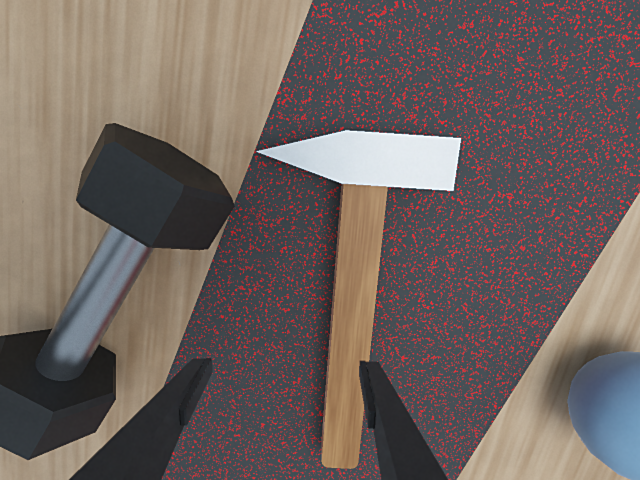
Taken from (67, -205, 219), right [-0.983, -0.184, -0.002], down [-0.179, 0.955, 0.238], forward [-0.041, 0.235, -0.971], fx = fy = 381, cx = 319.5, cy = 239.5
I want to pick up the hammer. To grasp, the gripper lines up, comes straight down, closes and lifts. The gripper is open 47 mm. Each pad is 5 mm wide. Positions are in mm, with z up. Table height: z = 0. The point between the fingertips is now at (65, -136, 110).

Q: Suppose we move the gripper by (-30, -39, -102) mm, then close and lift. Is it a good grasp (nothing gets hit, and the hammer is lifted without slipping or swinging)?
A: Yes.

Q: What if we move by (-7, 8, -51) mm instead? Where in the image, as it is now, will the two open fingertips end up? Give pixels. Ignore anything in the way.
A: (256, 319) and (359, 321)

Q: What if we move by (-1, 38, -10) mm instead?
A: (210, 440) and (337, 442)

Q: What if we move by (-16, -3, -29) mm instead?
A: (274, 324) and (393, 326)

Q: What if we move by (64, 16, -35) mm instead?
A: (76, 325) and (190, 327)
